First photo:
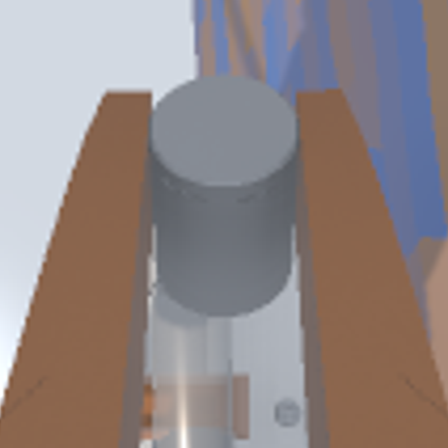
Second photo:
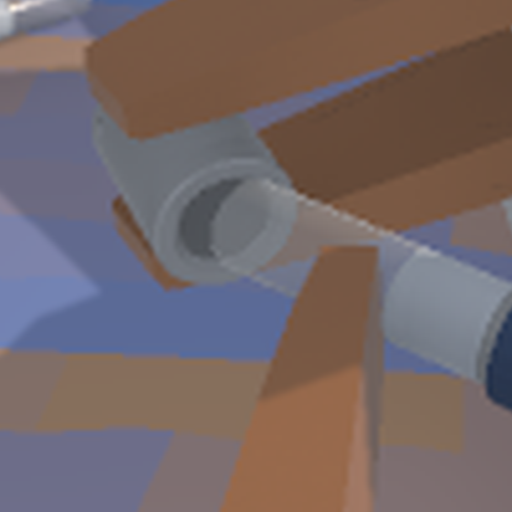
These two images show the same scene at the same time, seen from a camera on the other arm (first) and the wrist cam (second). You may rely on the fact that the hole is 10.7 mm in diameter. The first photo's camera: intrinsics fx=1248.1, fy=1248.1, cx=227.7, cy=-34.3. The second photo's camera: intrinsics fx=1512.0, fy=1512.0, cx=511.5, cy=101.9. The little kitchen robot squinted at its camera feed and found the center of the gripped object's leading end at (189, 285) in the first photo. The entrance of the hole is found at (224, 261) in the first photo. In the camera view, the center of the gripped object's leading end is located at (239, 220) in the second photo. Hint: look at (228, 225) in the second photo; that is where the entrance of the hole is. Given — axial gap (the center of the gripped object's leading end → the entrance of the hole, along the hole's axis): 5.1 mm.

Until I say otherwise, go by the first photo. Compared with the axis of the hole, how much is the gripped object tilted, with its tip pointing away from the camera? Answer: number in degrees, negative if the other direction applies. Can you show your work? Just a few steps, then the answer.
Tip at (189, 285)
20 mm back along its center line: (194, 432)
If it were straight, that would be at (191, 375)
The difference has a component of 68.1 px closer to the camera
At about 6.85 px/mm, that's 68.1 / 6.85 = 9.9 mm
Its rear end leans asin(9.9 / 20) = 30° that way, so its tip points farther from the camera
So: 30

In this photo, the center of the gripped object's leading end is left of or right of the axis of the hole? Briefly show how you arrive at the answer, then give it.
Tip at (189, 285), hole at (224, 261)
Gap along the axis ≈ 5.1 mm
Pushed straight in, it lands at (188, 259)
Its miss has a component of 35.6 px left
Scale that way ≈ 8.14 px/mm
Offset = 35.6 / 8.14 = 4.4 mm
So: left
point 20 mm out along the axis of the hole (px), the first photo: (224, 355)
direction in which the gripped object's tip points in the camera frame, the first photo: [-0.03, -0.99, -0.16]
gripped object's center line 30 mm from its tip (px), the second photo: (475, 324)
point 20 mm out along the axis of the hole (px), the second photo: (297, 333)
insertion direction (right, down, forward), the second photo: [-0.49, -0.49, 0.72]
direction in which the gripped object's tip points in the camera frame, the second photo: [-0.86, -0.31, 0.41]
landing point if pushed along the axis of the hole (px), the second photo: (222, 194)

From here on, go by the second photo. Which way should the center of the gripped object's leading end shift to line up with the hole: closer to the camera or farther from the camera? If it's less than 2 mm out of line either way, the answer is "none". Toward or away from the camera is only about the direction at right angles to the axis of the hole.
farther
